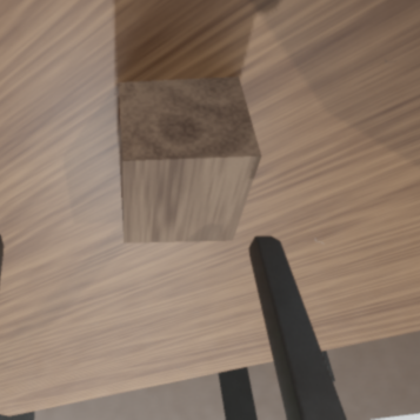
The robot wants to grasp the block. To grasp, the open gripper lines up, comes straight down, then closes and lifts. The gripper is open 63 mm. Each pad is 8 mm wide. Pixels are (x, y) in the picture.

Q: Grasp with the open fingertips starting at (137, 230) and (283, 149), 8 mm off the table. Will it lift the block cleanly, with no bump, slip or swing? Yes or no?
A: No
